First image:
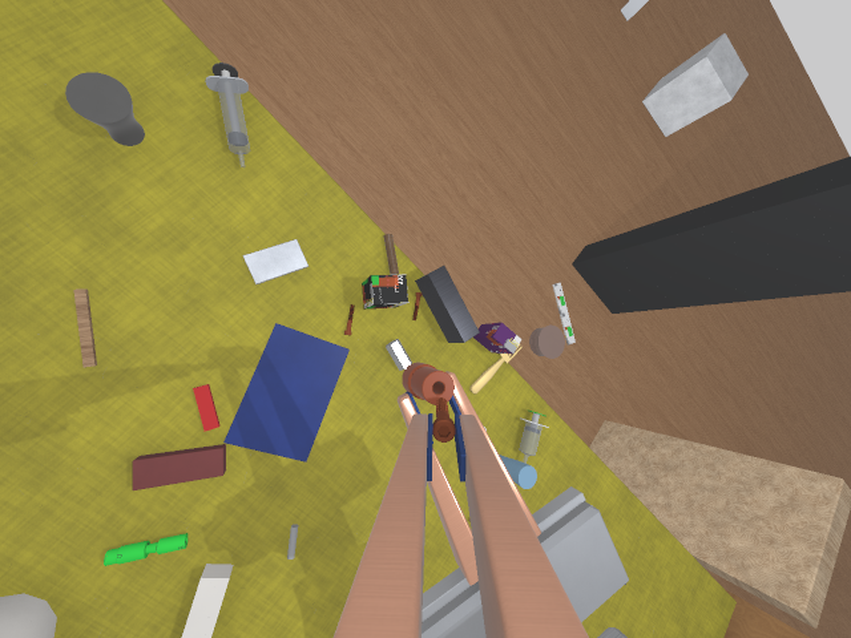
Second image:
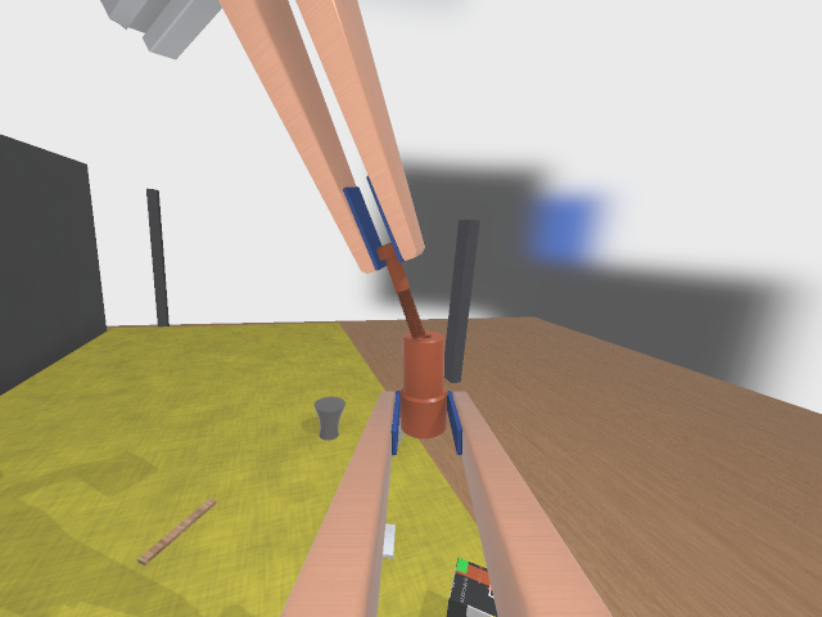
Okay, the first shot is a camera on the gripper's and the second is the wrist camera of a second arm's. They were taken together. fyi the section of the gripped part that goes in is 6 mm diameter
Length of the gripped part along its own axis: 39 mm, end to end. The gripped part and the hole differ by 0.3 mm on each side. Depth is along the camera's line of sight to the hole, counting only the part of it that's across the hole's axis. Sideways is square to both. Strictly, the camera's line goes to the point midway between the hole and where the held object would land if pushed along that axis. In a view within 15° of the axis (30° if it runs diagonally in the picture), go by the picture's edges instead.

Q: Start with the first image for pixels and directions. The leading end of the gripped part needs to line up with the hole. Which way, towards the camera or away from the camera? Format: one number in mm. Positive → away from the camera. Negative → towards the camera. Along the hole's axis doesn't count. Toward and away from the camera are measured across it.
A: -4
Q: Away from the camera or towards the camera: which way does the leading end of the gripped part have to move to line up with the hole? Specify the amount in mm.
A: 4 mm towards
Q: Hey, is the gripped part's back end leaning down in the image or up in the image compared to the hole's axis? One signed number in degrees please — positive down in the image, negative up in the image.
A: 13
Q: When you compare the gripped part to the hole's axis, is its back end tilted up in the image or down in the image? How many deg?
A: 13° down
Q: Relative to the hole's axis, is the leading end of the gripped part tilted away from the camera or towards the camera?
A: away
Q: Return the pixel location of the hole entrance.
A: (438, 388)
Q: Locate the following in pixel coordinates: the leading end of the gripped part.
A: (441, 403)
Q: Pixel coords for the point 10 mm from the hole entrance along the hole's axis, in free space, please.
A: (445, 391)
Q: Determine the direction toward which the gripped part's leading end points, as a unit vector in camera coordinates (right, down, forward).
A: [0.02, -0.04, 1.00]
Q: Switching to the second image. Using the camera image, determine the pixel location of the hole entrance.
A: (423, 336)
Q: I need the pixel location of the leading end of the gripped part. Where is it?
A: (418, 336)
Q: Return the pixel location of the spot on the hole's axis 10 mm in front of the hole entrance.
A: (423, 313)
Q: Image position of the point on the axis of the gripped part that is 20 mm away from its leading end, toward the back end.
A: (403, 290)
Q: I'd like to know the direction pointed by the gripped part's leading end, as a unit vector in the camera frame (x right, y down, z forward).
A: [0.32, 0.94, 0.14]
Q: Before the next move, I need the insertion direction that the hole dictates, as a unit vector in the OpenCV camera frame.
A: [0.00, 0.98, 0.18]
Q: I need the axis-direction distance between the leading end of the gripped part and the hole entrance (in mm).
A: 2
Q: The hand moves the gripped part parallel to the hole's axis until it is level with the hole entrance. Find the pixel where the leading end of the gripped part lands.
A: (418, 340)
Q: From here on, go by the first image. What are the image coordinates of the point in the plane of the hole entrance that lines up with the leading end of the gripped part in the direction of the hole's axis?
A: (440, 402)
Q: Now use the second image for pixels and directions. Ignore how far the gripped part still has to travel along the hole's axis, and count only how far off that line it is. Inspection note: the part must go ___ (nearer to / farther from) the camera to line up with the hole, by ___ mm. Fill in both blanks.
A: Farther from, 7 mm
